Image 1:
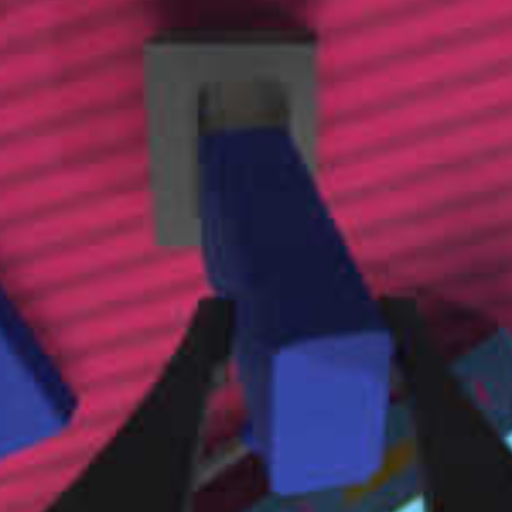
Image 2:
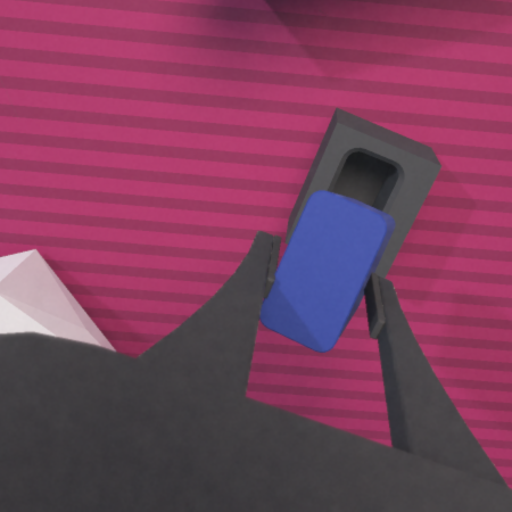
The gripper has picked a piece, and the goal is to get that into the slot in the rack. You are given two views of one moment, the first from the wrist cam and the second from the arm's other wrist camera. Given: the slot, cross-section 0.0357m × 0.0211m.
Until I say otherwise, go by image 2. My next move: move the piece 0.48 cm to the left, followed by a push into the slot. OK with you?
No. That move goes the wrong way. Tilt the piece's back end 5° to the right and 21° further from the camera, pivoting on its tip. Shift the piece 0.48 cm to the right. Then push it straight in.

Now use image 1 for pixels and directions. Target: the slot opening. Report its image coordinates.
[240, 153]

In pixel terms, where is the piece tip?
[245, 200]

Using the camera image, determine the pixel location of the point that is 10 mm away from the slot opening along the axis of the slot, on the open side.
[237, 164]

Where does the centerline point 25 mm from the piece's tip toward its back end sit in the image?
[273, 272]

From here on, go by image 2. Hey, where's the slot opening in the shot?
[358, 201]

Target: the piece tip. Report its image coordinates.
[349, 255]

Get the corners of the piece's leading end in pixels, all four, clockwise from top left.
[344, 194], [399, 219], [354, 315], [301, 290]

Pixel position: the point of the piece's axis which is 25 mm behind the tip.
[340, 260]

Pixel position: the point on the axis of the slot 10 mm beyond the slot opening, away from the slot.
[359, 210]

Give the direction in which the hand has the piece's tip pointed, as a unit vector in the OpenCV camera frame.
[0.14, -0.03, 0.99]

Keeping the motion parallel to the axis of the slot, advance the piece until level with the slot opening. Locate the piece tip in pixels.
[345, 203]

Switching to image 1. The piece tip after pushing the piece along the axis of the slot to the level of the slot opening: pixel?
[256, 143]

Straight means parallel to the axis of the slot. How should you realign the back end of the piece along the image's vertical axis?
Tilt it up

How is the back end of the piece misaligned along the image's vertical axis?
Tilted down

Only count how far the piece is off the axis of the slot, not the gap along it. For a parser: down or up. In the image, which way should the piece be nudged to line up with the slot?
down
